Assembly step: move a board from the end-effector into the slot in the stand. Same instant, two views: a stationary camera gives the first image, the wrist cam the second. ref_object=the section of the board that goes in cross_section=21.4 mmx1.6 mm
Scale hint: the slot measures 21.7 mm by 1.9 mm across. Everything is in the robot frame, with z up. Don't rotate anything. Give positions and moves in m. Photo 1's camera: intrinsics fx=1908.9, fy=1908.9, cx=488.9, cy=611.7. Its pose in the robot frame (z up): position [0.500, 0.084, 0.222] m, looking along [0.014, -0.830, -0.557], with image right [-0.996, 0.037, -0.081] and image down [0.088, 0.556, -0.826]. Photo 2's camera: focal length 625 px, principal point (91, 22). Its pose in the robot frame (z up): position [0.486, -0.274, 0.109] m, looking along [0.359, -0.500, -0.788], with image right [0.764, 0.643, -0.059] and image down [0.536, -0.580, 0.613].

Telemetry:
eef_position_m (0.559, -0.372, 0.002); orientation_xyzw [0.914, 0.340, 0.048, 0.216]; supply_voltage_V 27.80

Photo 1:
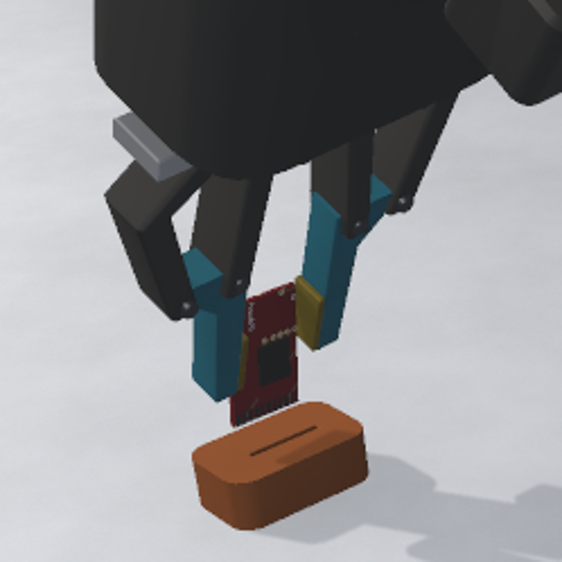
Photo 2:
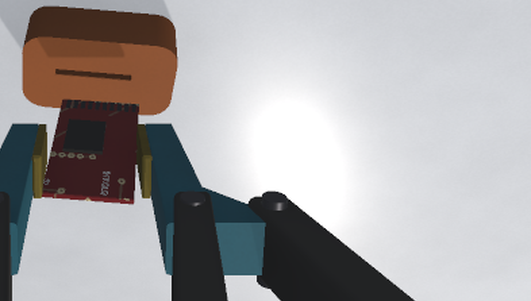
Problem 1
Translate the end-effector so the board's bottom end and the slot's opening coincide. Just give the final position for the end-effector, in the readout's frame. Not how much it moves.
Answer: (0.555, -0.371, -0.006)
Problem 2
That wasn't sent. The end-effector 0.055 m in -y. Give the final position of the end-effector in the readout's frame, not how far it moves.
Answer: (0.559, -0.427, 0.002)
